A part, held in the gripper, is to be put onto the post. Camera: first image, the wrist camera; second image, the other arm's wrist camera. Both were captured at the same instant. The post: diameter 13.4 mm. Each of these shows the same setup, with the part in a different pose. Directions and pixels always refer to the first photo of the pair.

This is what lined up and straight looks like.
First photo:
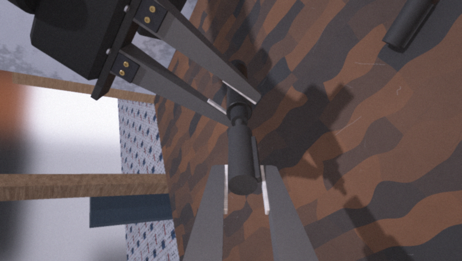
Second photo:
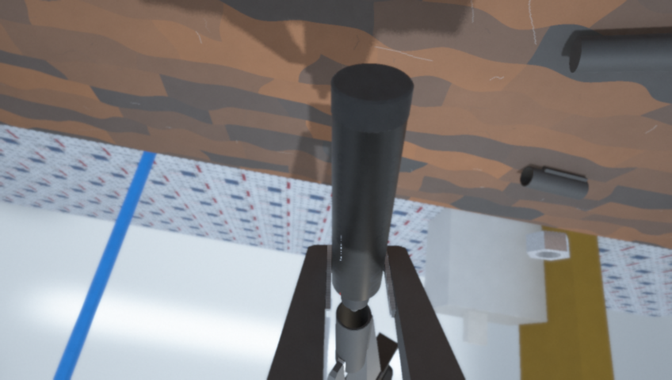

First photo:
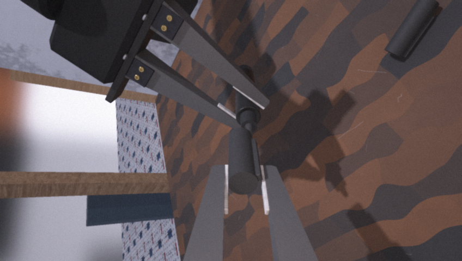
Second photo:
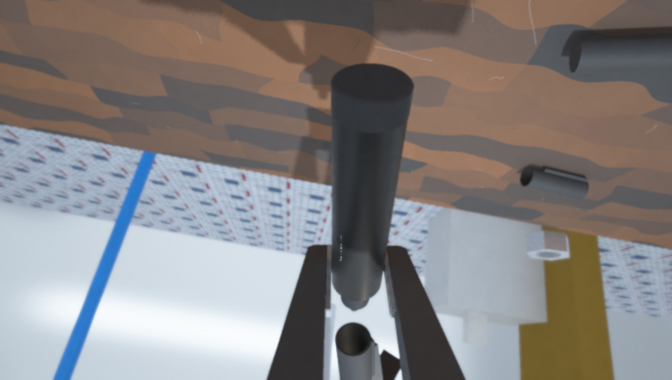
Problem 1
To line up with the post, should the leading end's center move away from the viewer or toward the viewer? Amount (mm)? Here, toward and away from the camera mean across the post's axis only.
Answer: away, 5.5 mm

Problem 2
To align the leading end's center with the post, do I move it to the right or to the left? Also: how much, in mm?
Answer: right, 6.8 mm

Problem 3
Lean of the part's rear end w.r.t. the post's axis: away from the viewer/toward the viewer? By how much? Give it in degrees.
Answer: toward, 5°
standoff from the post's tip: 11.3 mm

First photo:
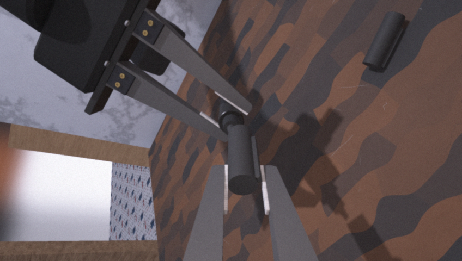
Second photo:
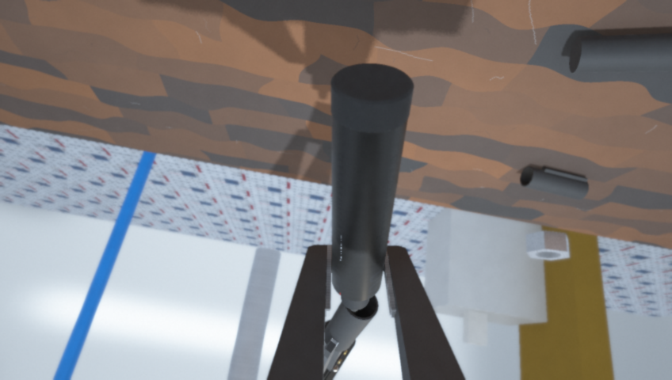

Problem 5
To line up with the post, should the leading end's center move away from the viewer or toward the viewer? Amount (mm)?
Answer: 0.0 mm

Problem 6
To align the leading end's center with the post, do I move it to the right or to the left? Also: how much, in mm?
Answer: left, 5.6 mm

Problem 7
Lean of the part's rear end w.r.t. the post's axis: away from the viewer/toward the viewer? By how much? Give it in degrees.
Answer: away, 14°
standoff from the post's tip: 3.4 mm
